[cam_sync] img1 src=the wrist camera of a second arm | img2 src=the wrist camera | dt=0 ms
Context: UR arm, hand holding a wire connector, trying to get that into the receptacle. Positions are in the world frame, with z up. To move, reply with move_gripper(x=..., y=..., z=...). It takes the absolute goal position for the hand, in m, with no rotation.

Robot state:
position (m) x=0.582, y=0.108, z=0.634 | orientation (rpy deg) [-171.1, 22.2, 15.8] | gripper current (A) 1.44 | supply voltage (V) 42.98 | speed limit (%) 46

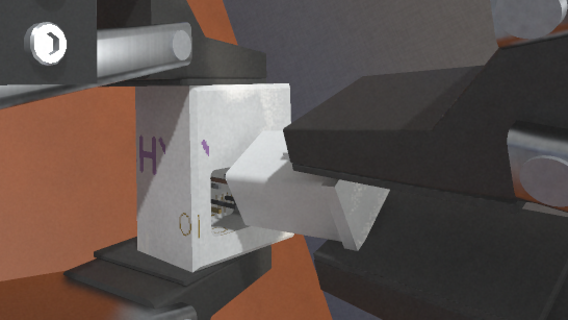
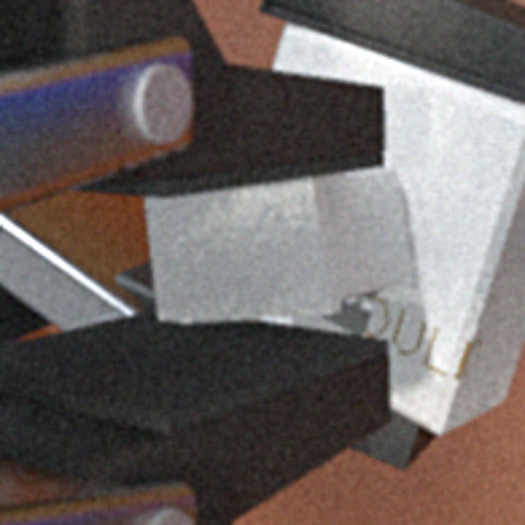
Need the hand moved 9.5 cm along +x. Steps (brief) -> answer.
Now at x=0.582, y=0.108, z=0.634
Move by x=0.095, y=0.000, z=0.000
x: 0.582 + 0.095 = 0.677
y: 0.108 + 0.000 = 0.108
z: 0.634 + 0.000 = 0.634
=> move_gripper(x=0.677, y=0.108, z=0.634)
